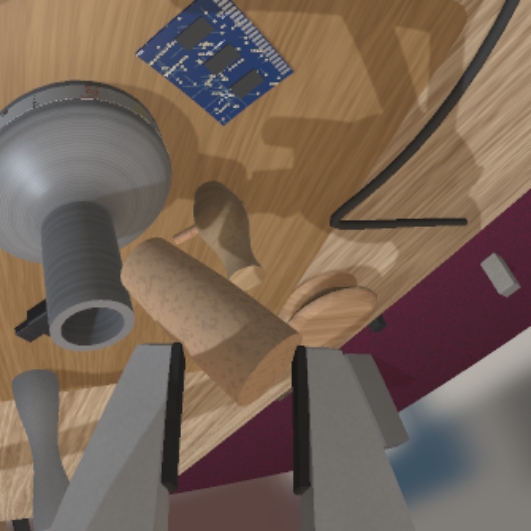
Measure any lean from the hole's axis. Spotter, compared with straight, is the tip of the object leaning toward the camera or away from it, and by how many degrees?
Away from the camera, 5°
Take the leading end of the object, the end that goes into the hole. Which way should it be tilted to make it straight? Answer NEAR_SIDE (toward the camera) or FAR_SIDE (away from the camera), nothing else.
NEAR_SIDE
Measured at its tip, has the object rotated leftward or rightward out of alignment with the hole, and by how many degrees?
Leftward, 27°
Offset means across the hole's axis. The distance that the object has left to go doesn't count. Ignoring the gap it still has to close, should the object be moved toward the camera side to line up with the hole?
No
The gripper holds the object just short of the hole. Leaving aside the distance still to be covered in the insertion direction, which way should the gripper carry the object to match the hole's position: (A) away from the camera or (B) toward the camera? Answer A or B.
A
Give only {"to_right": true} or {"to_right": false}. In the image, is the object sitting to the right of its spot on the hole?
{"to_right": true}
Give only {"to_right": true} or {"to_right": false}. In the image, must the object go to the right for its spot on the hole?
{"to_right": false}
